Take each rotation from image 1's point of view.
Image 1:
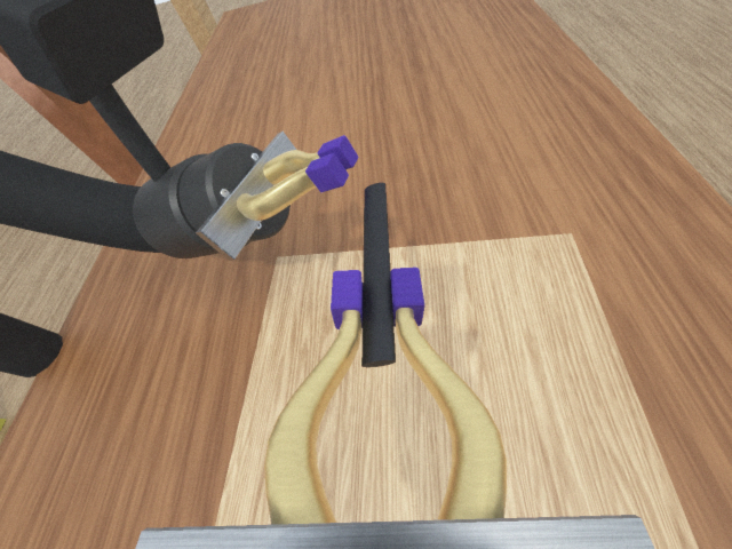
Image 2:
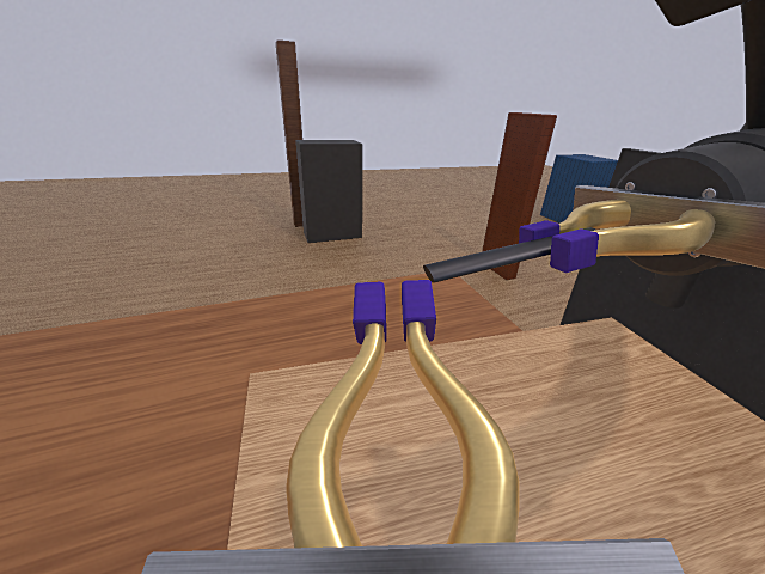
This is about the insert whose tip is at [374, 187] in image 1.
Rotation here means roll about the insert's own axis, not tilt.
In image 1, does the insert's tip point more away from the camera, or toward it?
away

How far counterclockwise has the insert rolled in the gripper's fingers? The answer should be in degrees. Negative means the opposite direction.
19
